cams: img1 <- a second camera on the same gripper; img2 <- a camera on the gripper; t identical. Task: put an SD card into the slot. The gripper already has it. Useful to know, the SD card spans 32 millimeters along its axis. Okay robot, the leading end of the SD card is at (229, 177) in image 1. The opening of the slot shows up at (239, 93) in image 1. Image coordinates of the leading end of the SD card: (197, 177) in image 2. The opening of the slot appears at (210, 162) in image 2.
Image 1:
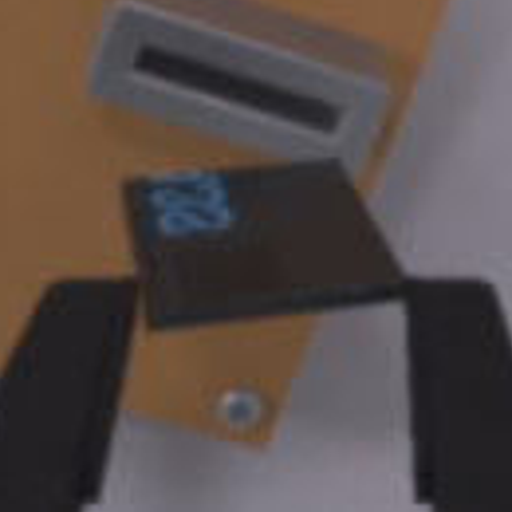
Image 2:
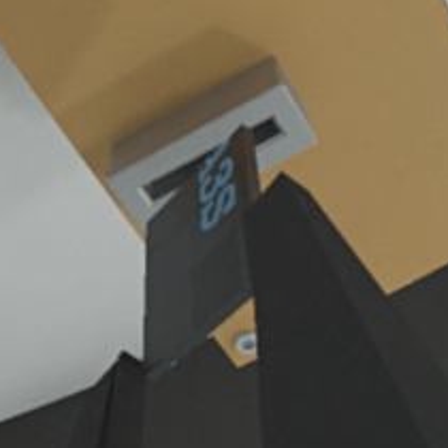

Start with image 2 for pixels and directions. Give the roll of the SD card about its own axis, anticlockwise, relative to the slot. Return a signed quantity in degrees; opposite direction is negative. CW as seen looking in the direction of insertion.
22
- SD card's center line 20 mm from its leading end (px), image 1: (259, 251)
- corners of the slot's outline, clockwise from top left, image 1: (141, 46), (345, 112), (335, 138), (131, 73)
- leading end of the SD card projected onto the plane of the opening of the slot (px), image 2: (195, 142)

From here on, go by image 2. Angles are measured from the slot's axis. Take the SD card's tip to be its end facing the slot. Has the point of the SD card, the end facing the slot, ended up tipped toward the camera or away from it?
Toward the camera

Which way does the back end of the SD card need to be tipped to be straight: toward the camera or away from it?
The back end needs to be tipped toward the camera.
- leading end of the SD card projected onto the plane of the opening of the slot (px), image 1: (227, 127)

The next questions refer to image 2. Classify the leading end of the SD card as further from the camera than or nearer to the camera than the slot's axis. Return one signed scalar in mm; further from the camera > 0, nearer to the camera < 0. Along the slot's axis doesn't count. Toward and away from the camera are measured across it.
-3.9

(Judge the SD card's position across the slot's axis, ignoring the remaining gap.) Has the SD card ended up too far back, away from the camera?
No
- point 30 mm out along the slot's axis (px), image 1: (247, 222)
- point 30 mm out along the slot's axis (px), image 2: (218, 262)

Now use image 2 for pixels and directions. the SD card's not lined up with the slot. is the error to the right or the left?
to the left

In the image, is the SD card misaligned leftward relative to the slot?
Yes
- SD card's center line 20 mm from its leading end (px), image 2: (201, 267)

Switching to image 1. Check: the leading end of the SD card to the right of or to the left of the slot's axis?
left

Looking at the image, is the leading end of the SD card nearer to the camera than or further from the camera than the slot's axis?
further

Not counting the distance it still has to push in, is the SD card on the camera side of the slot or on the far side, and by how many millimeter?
On the far side, 4.2 mm.
